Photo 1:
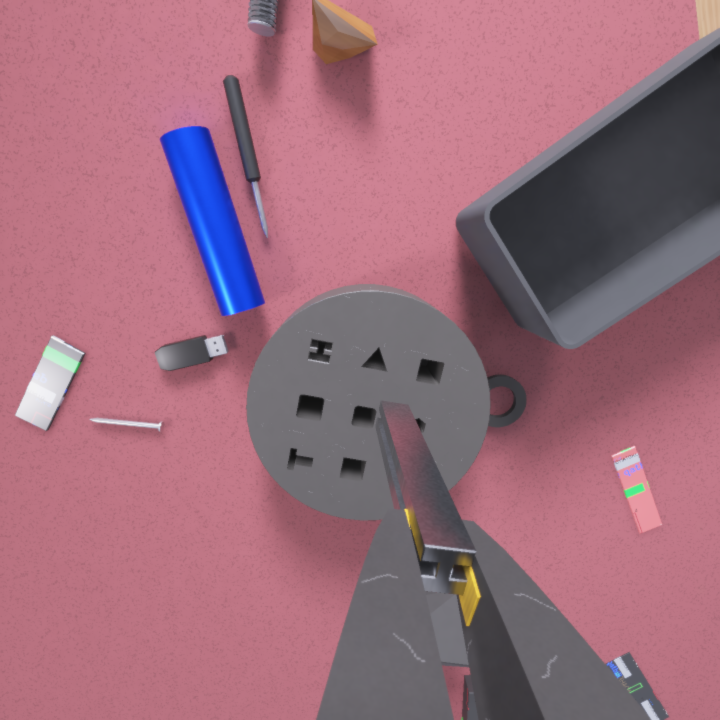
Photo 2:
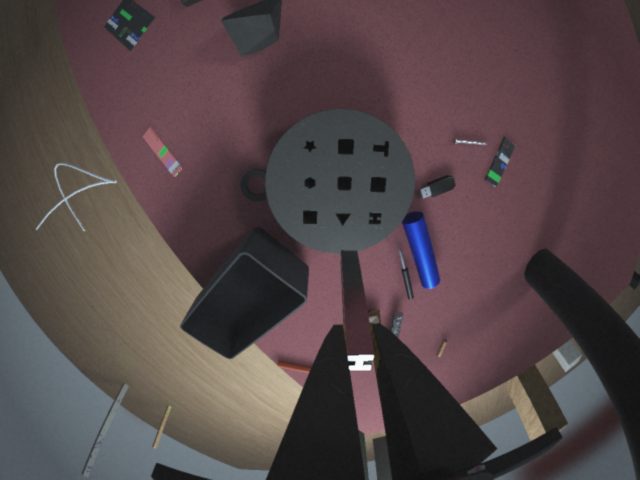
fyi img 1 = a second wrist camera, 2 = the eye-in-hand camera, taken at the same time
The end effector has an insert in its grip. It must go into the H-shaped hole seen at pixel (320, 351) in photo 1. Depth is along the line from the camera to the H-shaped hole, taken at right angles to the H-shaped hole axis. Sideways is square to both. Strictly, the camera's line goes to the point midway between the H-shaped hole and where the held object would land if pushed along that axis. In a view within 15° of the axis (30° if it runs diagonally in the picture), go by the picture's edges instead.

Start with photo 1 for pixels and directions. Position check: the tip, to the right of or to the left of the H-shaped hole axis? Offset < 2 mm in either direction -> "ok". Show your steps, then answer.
Tip at (391, 415), H-shaped hole at (320, 351)
Gap along the axis ≈ 79.6 mm
Pushed straight in, it lands at (379, 365)
Its miss has a component of 58.5 px to the right
Scale that way ≈ 1.72 px/mm
Offset = 58.5 / 1.72 = 34.0 mm
So: Right
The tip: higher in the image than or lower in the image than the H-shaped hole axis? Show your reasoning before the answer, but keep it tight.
Tip at (391, 415), H-shaped hole at (320, 351)
Gap along the axis ≈ 79.6 mm
Pushed straight in, it lands at (379, 365)
Its miss has a component of 14.2 px toward the bottom of the picture
Scale that way ≈ 1.67 px/mm
Offset = 14.2 / 1.67 = 8.5 mm
So: Lower
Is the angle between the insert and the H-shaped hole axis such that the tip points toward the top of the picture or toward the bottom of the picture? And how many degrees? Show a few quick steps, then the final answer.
Tip at (391, 415)
50 mm back along its center line: (412, 477)
If it were straight, that would be at (406, 476)
The difference has a component of 1.2 px toward the bottom of the picture
At about 2.99 px/mm, that's 1.2 / 2.99 = 0.4 mm
Its back end leans asin(0.4 / 50) = 0° that way
So: 0°
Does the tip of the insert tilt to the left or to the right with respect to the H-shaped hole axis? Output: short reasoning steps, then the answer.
Tip at (391, 415)
50 mm back along its center line: (412, 477)
If it were straight, that would be at (406, 476)
The difference has a component of 6.0 px to the right
At about 3.29 px/mm, that's 6.0 / 3.29 = 1.8 mm
Its back end leans asin(1.8 / 50) = 2° that way, so its tip points to the left
So: Left
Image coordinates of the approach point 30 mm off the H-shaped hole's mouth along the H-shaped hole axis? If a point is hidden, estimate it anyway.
(316, 364)
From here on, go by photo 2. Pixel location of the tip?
(348, 257)
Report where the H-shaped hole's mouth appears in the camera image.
(375, 218)
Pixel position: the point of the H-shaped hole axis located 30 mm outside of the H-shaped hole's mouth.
(381, 230)
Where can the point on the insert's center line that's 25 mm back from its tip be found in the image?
(350, 277)
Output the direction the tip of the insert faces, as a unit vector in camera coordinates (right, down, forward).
[0.04, -0.45, 0.89]
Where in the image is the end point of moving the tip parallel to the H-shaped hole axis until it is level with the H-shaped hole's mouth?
(340, 216)
